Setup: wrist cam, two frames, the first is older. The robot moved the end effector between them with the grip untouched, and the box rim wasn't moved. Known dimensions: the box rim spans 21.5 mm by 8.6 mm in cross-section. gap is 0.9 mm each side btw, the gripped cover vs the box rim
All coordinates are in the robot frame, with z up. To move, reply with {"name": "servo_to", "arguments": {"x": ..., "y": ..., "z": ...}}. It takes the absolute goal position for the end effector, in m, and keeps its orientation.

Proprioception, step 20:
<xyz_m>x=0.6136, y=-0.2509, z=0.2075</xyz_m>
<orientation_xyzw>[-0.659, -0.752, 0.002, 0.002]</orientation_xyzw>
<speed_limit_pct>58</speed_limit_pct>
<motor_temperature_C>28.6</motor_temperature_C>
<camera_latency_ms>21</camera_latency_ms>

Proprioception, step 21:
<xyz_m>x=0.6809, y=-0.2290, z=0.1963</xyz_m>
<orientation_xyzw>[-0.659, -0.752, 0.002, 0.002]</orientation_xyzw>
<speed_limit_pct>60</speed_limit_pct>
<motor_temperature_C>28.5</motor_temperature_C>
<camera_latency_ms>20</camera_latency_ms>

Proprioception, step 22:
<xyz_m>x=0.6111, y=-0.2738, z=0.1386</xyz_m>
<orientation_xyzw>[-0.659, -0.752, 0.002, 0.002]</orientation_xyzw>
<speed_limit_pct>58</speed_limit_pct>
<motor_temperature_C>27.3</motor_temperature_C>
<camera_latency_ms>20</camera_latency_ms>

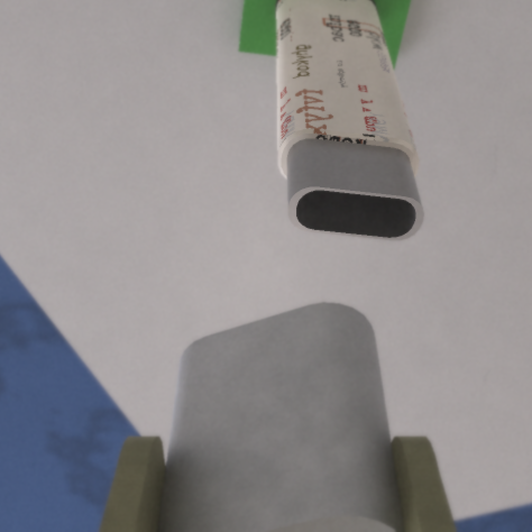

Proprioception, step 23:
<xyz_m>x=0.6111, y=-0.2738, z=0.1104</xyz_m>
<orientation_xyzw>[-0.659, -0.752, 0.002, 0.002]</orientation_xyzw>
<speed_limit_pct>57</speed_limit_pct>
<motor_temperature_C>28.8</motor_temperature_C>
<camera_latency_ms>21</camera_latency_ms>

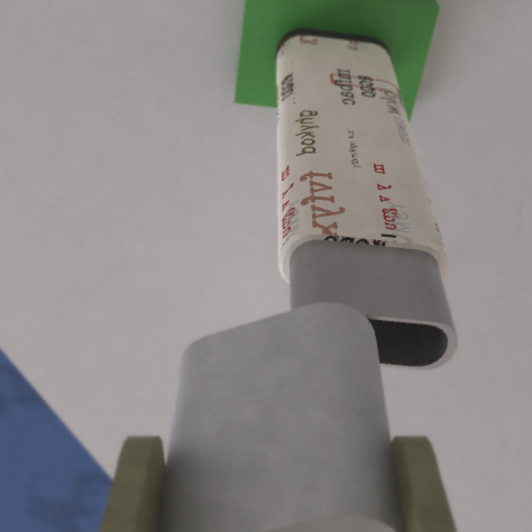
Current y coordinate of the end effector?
-0.2738
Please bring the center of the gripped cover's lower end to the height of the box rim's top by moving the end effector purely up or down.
{"name": "servo_to", "arguments": {"x": 0.6111, "y": -0.2738, "z": 0.1103}}
